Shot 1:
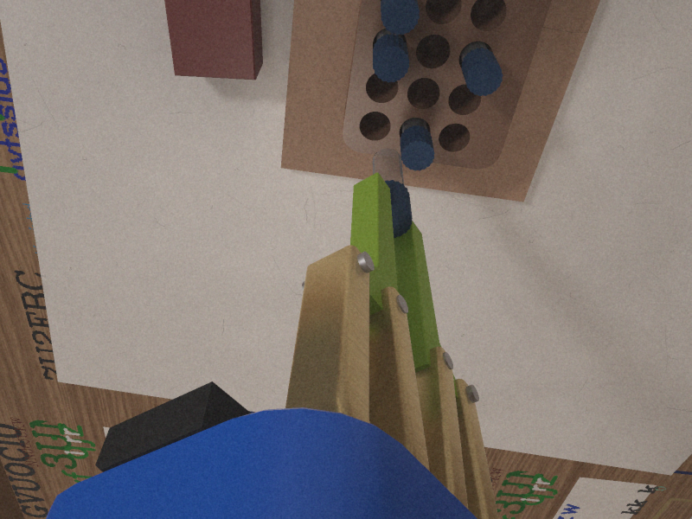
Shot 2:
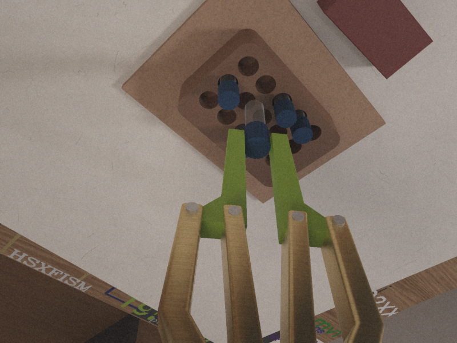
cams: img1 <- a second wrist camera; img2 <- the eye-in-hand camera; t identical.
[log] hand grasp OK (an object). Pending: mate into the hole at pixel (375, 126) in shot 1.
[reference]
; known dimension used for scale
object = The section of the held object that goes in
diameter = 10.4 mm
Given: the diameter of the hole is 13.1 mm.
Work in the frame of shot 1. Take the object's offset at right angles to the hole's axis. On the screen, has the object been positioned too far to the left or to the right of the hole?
It has been positioned too far to the right.
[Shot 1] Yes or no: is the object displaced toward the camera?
Yes
